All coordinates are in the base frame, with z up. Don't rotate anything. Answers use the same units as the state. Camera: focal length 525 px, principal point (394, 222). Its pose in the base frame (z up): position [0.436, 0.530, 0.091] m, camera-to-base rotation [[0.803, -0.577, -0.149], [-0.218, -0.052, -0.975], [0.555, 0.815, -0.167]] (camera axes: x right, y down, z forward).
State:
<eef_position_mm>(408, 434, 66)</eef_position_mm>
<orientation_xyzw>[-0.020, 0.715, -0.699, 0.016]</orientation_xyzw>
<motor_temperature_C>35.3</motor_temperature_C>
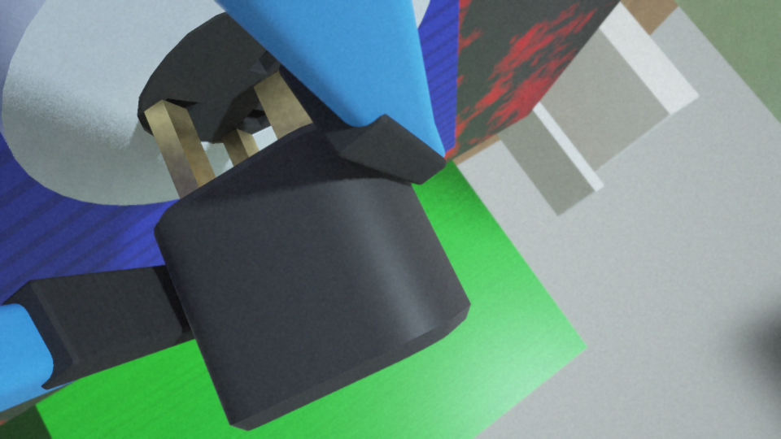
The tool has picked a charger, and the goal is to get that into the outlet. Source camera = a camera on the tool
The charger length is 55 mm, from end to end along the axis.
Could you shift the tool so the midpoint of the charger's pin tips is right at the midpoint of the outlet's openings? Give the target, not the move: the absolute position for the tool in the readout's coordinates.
(410, 433, 64)

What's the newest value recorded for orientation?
[-0.020, 0.715, -0.699, 0.016]
